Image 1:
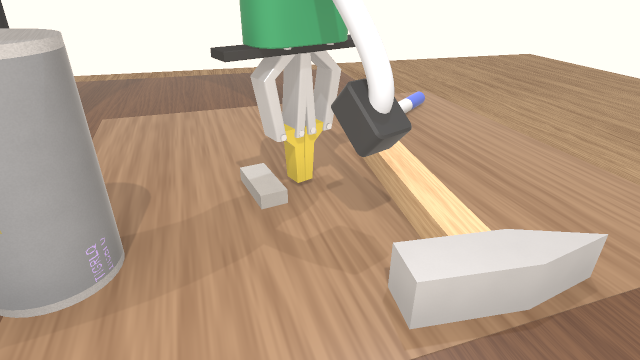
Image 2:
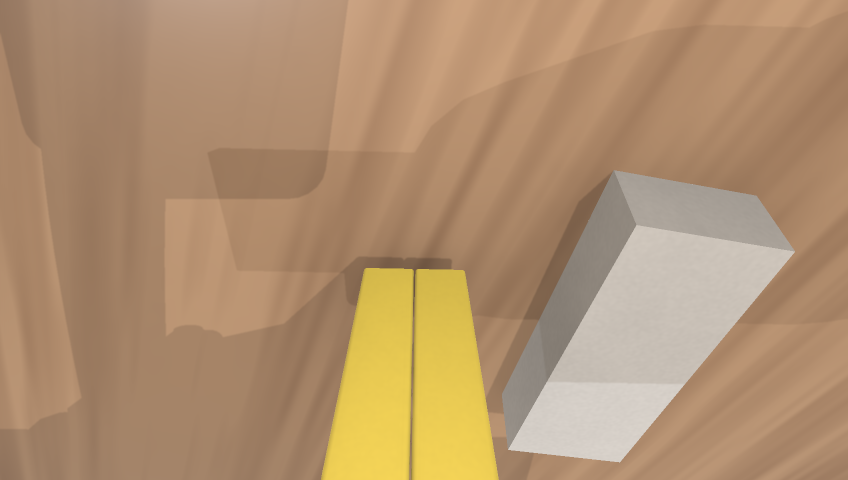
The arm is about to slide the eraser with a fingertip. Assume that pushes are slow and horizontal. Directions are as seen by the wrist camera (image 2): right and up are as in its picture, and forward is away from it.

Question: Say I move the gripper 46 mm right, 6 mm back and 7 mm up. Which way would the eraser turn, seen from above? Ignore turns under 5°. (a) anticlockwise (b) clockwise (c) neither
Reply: b

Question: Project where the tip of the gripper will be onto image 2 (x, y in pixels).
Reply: (755, 262)

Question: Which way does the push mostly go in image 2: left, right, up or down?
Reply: right

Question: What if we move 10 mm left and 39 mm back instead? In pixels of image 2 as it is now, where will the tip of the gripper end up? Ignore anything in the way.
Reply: (276, 362)
